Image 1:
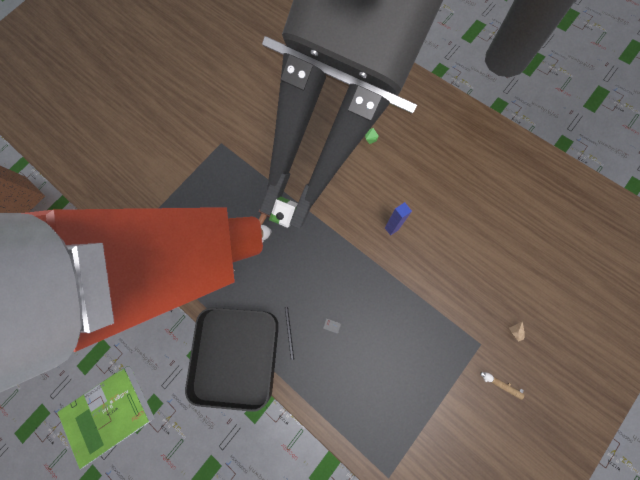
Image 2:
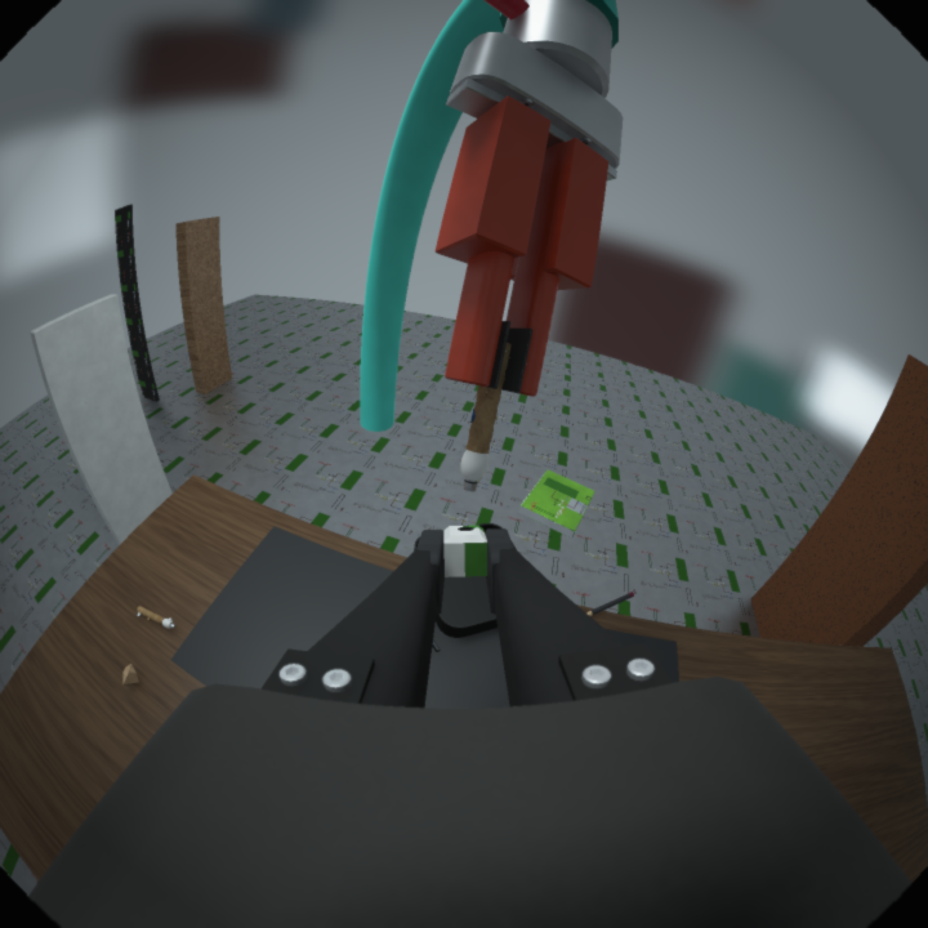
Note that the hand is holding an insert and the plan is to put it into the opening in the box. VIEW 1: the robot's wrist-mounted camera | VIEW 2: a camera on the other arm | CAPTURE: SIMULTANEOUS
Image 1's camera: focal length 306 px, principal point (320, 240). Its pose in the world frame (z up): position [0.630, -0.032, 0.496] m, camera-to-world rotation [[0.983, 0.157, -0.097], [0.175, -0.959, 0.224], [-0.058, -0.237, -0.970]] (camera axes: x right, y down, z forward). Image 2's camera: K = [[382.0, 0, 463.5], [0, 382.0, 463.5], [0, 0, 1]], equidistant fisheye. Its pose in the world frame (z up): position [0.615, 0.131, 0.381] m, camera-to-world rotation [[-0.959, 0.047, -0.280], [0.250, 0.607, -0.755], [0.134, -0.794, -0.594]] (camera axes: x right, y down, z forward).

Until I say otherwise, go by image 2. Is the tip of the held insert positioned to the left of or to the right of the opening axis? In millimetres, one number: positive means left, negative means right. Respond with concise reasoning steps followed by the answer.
Tip at (469, 489), opening at (465, 528)
Gap along the axis ≈ 14.1 mm
Pushed straight in, it lands at (469, 522)
Its miss has a component of 4.0 px right
Scale that way ≈ 2.44 px/mm
Offset = 4.0 / 2.44 = 1.6 mm
Final answer: -1.6

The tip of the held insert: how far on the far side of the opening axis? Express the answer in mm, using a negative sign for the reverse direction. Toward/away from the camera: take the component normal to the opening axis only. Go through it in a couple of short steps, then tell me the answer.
Image 2: tip at (469, 489), opening at (465, 528)
Image 1: tip at (268, 231), opening at (279, 216)
Let g be the gap along the axis, d the offset away from image 2's camera, and s the offset to the right in image 2
s ≈ 1.6 mm
In image 2 it looks 16.4 mm out along the axis: 0.96 g + 0.28 d = 16.4
In image 1 it looks 14.2 mm out along the axis: 0.34 g + 0.84 d + 0.42 s = 14.2
Solving: g = 14.0 mm, d = 10.4 mm
Final answer: 10.4

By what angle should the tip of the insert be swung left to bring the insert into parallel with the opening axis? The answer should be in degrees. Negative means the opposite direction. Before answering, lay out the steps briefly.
Tip at (469, 489)
30 mm back along its center line: (484, 418)
If it were straight, that would be at (468, 416)
The difference has a component of 15.5 px right
At about 2.48 px/mm, that's 15.5 / 2.48 = 6.2 mm
Its tail end leans asin(6.2 / 30) = 12° that way, so its tip points left
Final answer: -12

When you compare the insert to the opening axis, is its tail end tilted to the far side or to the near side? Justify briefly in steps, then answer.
If it were straight, the insert would be seen about 80° from end-on
It's seen about 74° from end-on
Its tail end leans 80 - 74 = 6° to the near side, so its tip points to the far side
Final answer: near side
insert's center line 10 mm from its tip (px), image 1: (261, 232)
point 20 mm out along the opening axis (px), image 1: (272, 222)
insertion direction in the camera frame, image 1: [0.14, -0.30, 0.94]
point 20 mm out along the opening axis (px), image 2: (465, 479)
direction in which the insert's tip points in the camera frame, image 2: [-0.19, 0.96, 0.22]
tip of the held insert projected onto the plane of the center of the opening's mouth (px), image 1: (273, 226)

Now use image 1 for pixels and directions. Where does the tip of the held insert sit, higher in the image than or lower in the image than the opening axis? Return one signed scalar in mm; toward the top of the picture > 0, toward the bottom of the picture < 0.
-8.7

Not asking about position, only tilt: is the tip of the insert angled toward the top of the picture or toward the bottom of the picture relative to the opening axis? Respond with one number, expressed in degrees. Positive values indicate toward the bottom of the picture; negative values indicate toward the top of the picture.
10

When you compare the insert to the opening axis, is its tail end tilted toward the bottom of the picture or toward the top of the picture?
up
